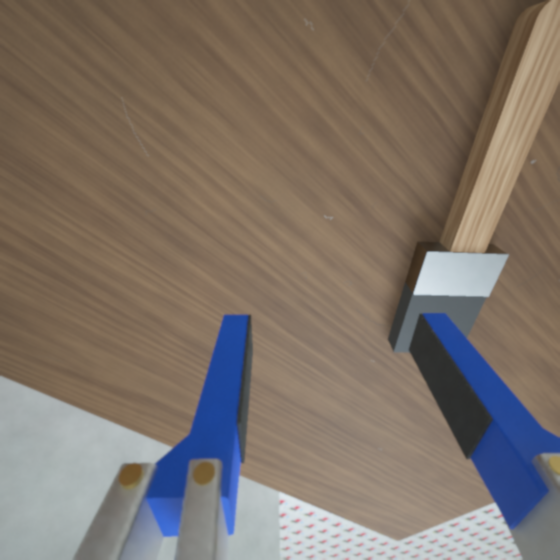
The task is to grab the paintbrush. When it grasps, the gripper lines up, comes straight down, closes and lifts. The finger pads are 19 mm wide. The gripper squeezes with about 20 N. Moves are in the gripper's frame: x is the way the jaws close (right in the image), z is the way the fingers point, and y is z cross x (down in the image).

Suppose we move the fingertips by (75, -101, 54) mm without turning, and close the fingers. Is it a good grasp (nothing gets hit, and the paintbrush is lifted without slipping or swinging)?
Yes.

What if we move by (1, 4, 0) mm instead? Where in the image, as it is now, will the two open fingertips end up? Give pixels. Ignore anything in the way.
(254, 340) and (413, 339)

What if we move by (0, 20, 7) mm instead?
(254, 357) and (397, 355)

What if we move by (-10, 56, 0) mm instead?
(236, 421) and (366, 420)

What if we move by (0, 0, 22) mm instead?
(255, 300) and (394, 299)

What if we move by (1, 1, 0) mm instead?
(254, 336) and (415, 334)

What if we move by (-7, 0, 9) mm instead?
(236, 319) and (388, 318)
